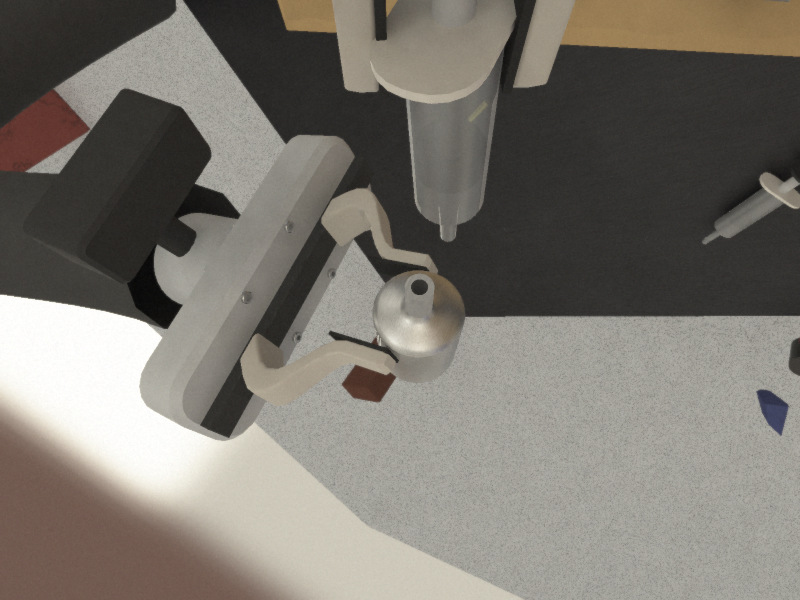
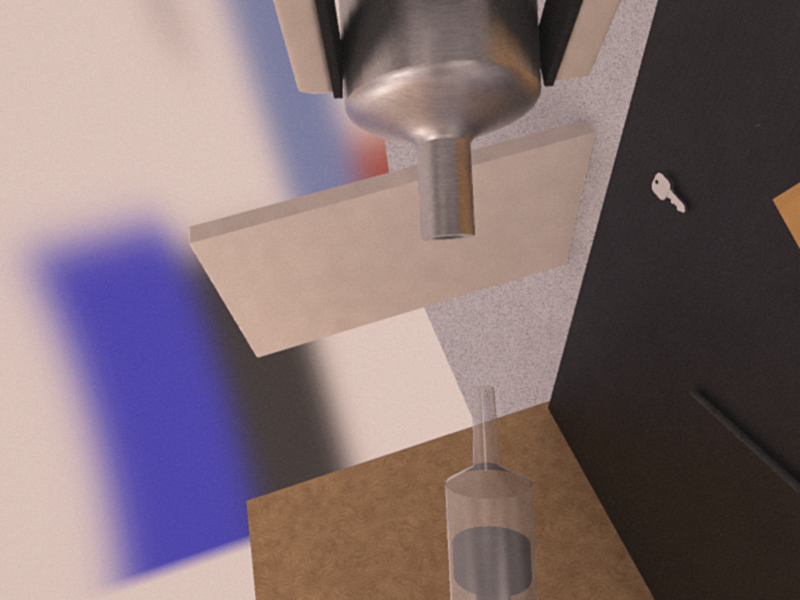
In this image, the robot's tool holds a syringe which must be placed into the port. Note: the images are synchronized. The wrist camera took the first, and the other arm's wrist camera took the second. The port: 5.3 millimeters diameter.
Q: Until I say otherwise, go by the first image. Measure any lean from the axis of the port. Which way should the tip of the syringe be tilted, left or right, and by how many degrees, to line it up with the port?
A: Left, 3 degrees
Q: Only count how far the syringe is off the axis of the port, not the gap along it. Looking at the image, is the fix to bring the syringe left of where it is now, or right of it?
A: The fix is to bring it left.
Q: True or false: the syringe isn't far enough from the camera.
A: False
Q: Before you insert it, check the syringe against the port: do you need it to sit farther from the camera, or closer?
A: Closer
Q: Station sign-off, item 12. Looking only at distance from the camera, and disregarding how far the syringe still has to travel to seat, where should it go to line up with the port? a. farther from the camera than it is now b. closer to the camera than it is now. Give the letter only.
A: b
